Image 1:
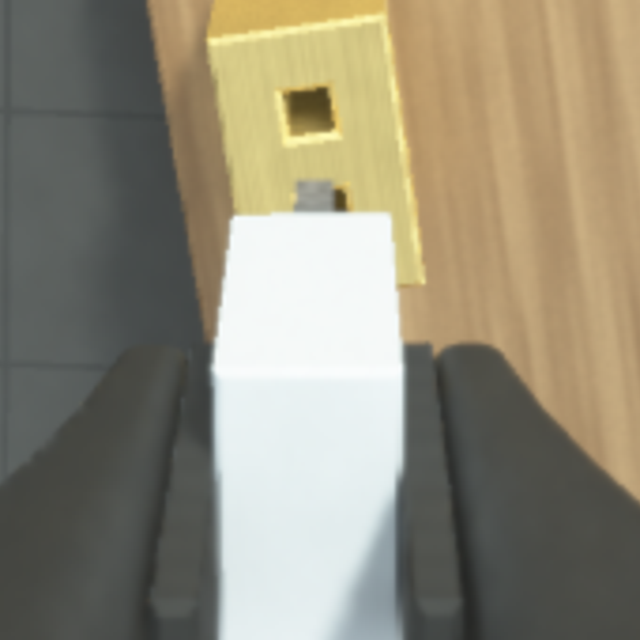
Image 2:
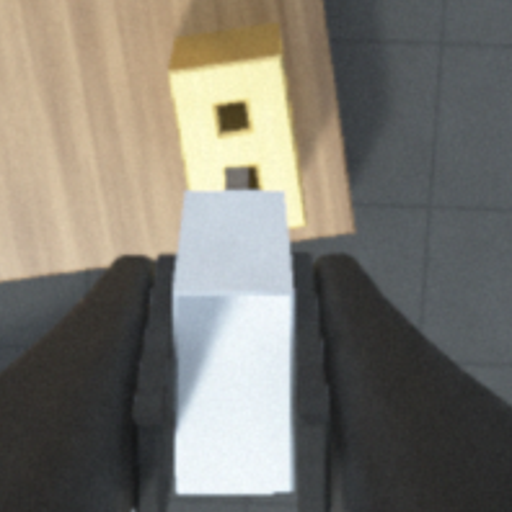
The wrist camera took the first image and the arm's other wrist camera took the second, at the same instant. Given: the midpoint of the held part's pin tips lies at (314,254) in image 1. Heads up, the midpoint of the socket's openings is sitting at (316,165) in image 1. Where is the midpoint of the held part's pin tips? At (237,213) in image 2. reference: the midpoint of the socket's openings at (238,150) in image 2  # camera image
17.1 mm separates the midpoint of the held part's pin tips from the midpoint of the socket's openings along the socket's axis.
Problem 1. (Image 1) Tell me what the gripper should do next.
Turn the held part 8° counterclockwise, as seen from its rear end. Then slide it straight in.
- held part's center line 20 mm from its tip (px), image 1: (311,400)
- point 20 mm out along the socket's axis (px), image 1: (314,276)
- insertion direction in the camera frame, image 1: [0.01, -0.20, 0.98]
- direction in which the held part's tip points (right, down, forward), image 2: [0.01, -0.20, 0.98]
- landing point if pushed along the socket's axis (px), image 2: (238,153)
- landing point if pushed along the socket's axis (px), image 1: (316,161)
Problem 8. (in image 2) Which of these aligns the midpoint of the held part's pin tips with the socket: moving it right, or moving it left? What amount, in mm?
0.0 mm
